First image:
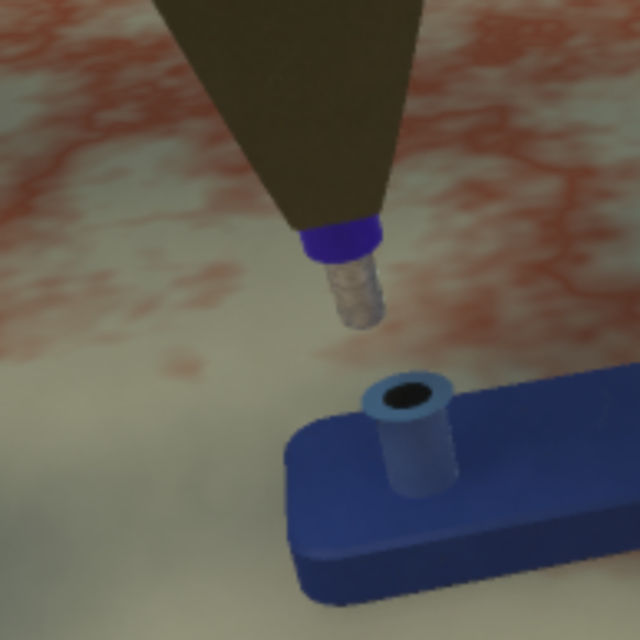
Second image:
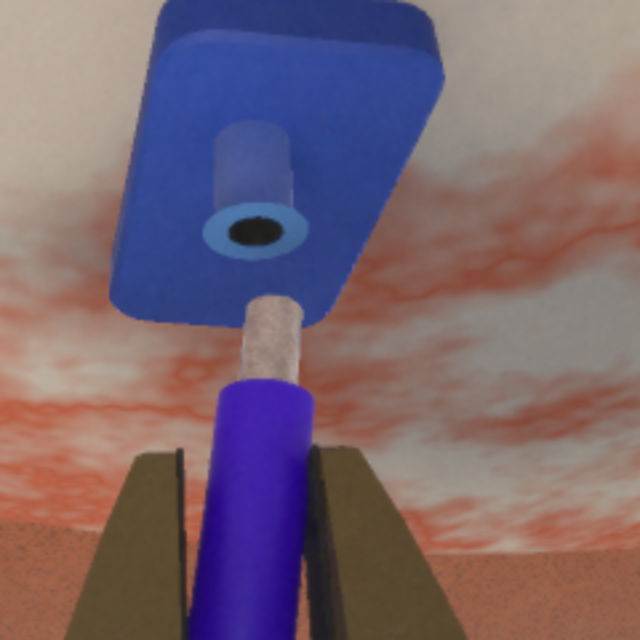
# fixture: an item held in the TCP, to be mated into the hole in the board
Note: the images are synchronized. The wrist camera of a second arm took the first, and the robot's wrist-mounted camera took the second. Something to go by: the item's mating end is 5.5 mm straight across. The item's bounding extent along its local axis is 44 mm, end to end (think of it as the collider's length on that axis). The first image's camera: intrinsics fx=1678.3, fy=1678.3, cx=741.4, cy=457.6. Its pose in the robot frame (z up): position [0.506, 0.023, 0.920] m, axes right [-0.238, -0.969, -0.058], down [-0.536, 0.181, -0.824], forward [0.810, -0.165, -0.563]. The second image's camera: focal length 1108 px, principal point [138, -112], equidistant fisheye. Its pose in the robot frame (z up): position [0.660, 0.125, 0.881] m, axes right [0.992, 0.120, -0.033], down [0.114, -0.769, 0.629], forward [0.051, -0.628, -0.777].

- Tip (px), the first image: [364, 319]
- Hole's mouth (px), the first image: [407, 396]
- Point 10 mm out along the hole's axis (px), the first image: [392, 323]
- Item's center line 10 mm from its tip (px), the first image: [345, 248]
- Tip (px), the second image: [274, 304]
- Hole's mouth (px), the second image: [255, 231]
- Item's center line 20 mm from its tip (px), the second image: [257, 488]
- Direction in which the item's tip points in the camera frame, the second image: [0.15, -0.58, 0.80]
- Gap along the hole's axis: 10.6 mm
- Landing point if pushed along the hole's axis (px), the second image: [270, 216]
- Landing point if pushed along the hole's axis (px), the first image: [381, 396]
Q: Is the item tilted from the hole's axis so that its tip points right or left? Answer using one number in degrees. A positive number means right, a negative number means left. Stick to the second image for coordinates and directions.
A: 6
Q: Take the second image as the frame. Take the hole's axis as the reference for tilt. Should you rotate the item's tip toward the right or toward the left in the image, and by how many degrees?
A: Toward the left, 6°
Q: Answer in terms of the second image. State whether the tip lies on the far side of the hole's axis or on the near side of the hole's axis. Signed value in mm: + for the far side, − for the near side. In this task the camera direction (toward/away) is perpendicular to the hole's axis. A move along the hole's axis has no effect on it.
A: -2.8
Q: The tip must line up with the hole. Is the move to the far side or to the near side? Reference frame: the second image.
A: Far side
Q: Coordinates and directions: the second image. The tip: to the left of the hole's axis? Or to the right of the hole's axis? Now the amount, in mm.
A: 1.6 mm right
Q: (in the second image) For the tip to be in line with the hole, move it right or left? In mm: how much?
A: 1.6 mm left
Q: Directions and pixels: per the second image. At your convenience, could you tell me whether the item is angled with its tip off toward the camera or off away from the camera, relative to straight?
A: Away
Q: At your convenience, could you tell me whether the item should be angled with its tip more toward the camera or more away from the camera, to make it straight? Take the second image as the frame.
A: Toward
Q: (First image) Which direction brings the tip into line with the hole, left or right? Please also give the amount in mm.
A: 3.1 mm right
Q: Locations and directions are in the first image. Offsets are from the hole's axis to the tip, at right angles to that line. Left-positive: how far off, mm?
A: 3.1 mm
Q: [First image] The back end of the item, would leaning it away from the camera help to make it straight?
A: Yes
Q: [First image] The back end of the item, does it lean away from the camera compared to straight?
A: No
